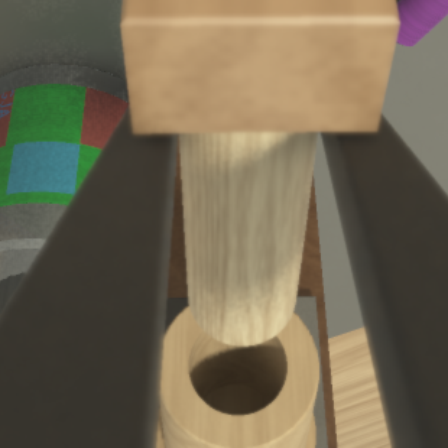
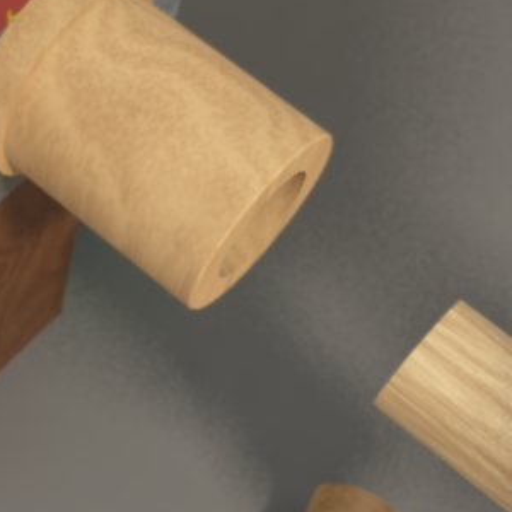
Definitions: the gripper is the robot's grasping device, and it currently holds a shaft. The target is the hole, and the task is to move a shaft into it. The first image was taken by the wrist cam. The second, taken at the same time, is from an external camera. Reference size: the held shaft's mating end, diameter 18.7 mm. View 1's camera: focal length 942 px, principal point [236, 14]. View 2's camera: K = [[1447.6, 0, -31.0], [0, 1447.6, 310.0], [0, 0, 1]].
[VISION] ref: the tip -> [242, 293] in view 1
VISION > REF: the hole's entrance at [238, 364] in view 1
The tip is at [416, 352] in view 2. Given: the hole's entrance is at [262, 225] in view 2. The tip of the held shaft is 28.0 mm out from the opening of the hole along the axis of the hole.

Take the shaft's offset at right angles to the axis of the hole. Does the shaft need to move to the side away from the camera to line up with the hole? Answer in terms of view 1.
No

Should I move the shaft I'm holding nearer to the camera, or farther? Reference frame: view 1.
I should move it nearer.
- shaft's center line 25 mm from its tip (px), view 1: [244, 219]
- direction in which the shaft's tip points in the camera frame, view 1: [-0.01, 0.67, 0.74]
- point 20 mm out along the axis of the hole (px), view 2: [374, 311]
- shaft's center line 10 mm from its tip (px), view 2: [476, 398]
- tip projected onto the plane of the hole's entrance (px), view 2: [259, 230]
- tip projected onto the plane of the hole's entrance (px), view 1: [239, 358]
